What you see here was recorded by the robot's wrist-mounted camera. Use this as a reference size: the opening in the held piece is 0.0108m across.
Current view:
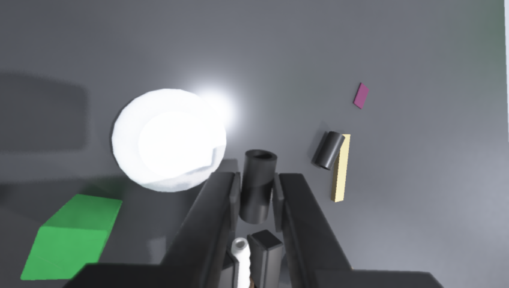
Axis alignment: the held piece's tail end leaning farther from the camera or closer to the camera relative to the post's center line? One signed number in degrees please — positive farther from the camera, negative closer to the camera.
-0.9
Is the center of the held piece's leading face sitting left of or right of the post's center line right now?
right
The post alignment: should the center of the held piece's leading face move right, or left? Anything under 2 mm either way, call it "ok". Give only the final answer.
left
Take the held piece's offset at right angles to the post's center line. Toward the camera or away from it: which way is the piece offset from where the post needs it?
Away
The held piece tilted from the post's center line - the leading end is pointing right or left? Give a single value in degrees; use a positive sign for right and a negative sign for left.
-6.1
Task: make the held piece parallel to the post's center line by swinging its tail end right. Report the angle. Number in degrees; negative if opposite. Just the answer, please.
-6.1
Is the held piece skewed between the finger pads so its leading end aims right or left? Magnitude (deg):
6.2 deg left
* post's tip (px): (240,243)
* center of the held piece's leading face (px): (253,214)
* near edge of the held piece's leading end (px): (253,224)
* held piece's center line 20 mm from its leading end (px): (257,181)
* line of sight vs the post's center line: 44.7 deg
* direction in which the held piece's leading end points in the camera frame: [-0.12, 0.95, 0.29]
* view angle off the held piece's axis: 51.8 deg
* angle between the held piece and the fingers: 89.5 deg
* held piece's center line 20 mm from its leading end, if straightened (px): (253,180)
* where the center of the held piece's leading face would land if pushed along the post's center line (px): (252,233)
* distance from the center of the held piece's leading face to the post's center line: 10 mm
